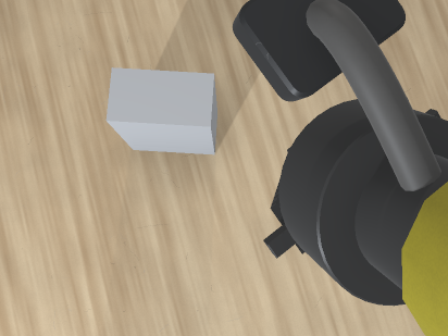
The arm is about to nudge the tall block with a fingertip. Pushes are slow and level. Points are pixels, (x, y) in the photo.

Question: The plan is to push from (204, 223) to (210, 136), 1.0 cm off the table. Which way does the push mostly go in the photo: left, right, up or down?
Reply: up

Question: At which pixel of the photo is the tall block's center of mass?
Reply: (169, 116)

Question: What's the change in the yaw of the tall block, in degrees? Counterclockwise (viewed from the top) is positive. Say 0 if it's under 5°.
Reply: 22
